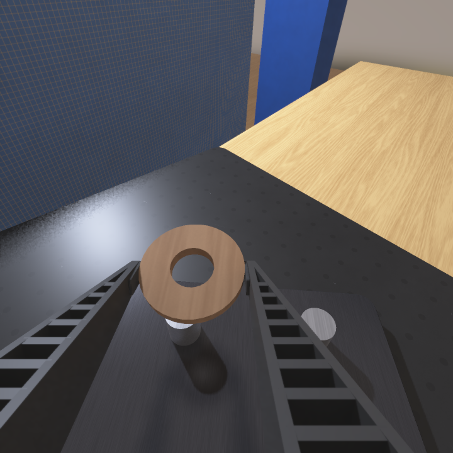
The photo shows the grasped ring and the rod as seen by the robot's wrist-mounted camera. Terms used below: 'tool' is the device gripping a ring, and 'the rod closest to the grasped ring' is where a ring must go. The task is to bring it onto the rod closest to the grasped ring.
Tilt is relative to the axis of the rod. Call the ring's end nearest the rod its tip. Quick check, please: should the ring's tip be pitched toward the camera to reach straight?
Yes

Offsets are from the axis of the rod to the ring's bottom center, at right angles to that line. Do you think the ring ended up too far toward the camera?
Yes

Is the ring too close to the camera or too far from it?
Too close

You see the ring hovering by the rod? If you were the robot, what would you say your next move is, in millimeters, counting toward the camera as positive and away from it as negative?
-4 mm

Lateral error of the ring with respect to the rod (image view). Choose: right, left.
Right

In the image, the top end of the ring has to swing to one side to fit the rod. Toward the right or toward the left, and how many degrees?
Toward the right, 4°
